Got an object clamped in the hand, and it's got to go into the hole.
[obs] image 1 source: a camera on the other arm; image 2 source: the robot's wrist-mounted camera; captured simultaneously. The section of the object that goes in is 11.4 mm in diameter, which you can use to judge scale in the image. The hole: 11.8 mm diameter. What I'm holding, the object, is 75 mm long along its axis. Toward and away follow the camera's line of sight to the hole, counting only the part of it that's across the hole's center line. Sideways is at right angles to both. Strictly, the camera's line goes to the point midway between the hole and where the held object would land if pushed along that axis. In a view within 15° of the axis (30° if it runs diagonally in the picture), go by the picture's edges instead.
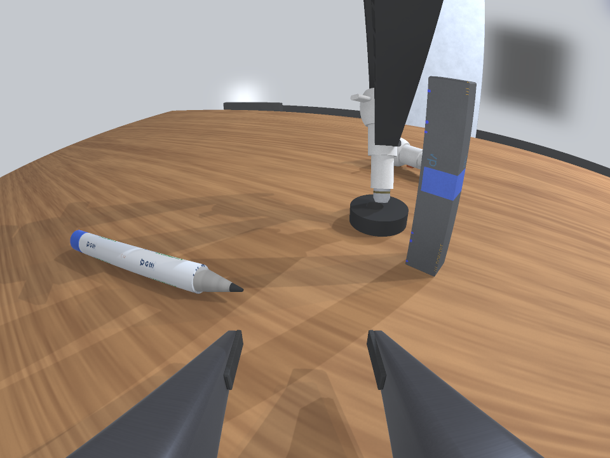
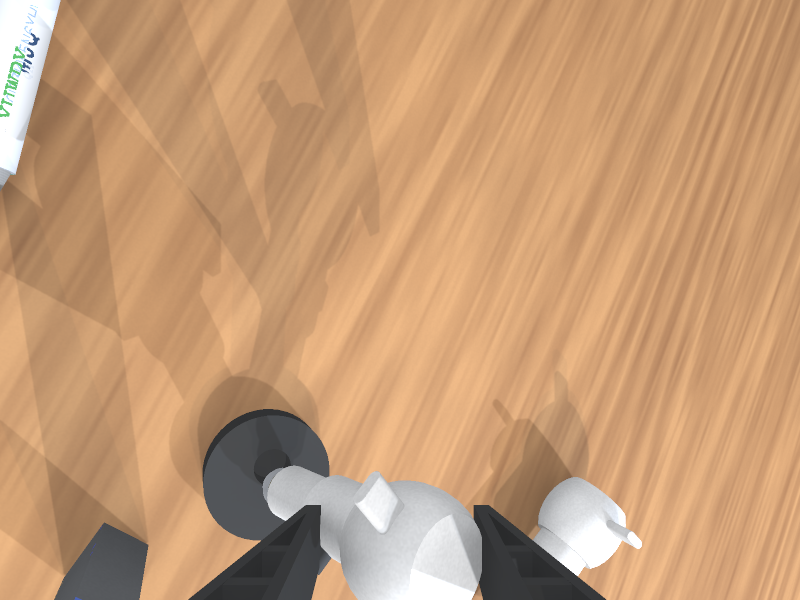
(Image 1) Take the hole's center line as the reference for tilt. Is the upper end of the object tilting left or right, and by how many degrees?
Left, 3.1 degrees
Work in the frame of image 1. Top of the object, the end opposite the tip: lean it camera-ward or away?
Camera-ward
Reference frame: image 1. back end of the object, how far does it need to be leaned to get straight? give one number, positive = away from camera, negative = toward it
-20.7°
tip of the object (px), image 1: [381, 202]
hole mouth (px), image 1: [374, 205]
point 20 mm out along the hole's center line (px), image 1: [376, 178]
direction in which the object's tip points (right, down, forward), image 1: [0.00, 0.98, 0.18]
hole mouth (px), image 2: [272, 467]
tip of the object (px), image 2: [274, 483]
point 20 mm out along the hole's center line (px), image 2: [282, 487]
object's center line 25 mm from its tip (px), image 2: [318, 505]
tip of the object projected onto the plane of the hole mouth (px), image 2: [273, 481]
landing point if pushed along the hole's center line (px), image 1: [381, 205]
